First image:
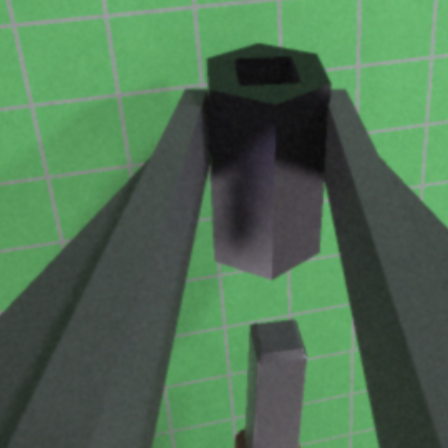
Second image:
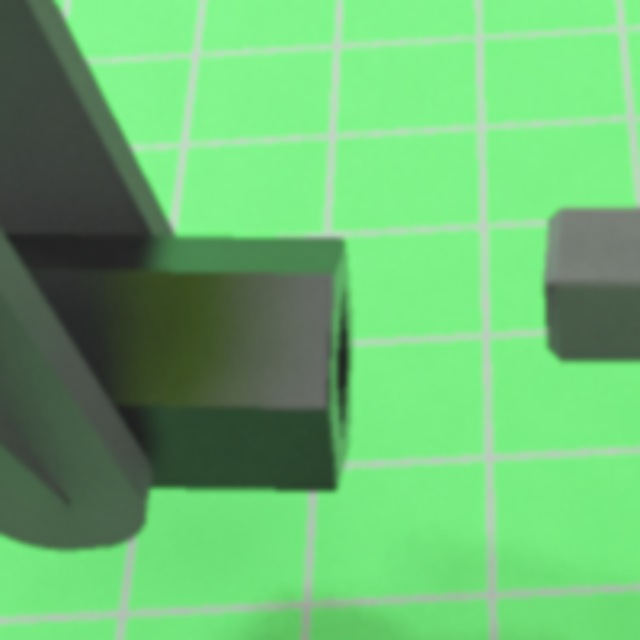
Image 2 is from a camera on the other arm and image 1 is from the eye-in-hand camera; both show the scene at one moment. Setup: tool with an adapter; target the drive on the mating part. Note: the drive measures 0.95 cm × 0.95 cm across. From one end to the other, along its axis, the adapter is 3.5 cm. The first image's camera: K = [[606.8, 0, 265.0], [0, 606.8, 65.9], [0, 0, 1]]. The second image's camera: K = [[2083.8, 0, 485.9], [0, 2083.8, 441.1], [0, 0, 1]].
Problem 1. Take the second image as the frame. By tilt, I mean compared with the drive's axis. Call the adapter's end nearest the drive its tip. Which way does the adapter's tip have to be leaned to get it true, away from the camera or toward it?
Toward

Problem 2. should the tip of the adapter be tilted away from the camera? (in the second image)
no

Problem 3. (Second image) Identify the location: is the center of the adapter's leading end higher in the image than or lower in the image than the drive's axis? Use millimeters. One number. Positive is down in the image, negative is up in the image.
7

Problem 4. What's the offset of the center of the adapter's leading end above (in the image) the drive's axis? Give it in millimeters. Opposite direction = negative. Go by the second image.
-7

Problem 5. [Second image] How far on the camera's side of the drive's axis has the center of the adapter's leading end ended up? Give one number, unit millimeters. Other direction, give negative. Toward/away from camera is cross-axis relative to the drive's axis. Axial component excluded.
-4

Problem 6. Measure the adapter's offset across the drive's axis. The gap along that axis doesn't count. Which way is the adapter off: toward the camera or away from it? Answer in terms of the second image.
Away from the camera, 4 mm.

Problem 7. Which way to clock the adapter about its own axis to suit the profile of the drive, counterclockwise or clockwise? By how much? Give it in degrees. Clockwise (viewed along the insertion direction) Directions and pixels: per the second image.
4 deg counterclockwise

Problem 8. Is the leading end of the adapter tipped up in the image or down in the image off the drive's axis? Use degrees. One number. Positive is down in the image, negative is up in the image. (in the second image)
1

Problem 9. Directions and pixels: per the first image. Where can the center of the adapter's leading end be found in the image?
(263, 237)

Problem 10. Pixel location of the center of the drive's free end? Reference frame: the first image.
(278, 336)

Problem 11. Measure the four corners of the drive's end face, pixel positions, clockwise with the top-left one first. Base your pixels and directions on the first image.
(254, 322), (293, 317), (303, 350), (261, 355)

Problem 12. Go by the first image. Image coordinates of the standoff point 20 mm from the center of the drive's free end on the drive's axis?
(284, 251)

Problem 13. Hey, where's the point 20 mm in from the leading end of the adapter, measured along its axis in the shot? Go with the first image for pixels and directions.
(265, 148)

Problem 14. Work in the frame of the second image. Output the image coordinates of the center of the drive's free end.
(546, 284)

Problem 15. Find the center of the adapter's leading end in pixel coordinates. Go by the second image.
(343, 364)

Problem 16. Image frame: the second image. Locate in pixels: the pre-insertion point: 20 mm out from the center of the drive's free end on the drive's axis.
(305, 283)

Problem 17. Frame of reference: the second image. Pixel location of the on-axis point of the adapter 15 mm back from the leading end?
(166, 361)

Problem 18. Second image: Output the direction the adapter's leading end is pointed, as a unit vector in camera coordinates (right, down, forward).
[1.00, 0.02, -0.03]

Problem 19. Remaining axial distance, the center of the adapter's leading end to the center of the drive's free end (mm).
17 mm

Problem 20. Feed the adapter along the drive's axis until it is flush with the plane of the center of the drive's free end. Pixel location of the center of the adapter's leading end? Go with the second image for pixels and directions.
(548, 365)

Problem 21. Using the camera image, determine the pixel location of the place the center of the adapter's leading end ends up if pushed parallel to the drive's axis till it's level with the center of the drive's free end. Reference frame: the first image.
(260, 308)

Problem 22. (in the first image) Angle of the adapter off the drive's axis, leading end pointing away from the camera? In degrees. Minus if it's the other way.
4
